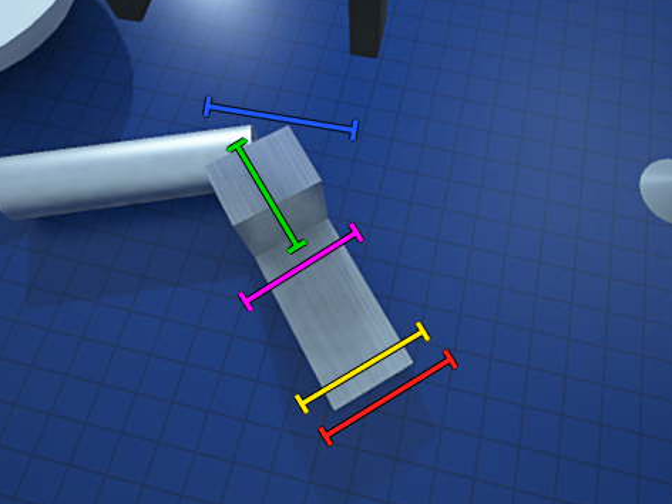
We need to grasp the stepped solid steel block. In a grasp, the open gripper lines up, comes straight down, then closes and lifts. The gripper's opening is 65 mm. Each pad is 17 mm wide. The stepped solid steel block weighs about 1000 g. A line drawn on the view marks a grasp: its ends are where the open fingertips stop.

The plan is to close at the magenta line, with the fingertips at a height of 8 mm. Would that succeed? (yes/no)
yes
